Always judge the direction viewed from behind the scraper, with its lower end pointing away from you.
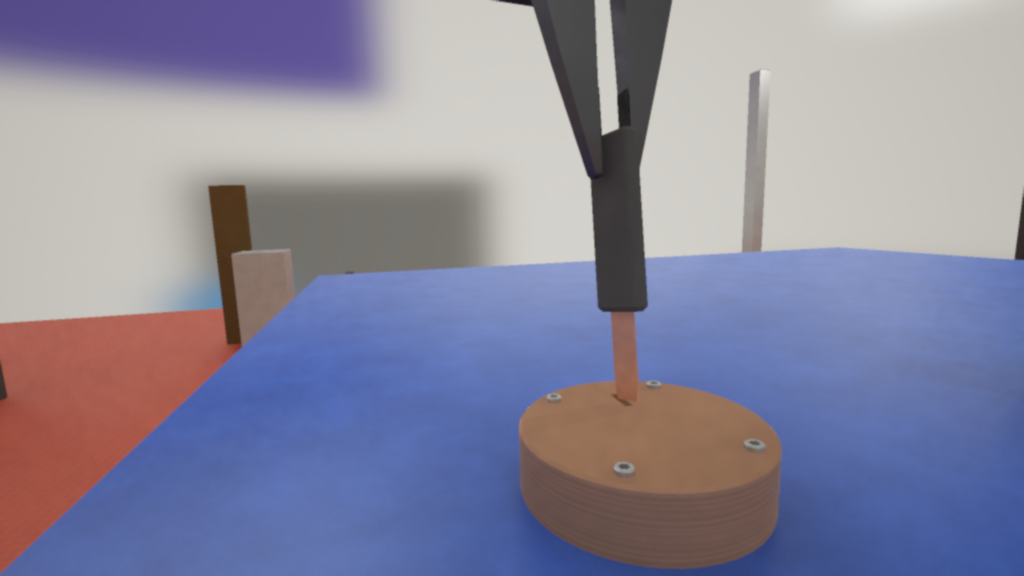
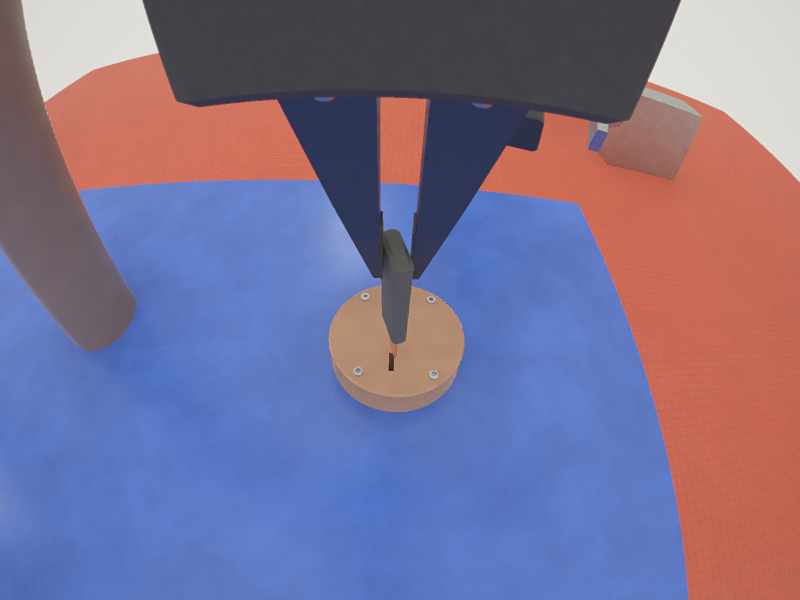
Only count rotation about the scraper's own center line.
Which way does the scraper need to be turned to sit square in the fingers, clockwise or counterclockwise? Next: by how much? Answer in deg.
Clockwise, 20°
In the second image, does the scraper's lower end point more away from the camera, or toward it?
Away
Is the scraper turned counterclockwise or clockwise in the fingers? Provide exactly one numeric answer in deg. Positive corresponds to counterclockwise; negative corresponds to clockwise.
20
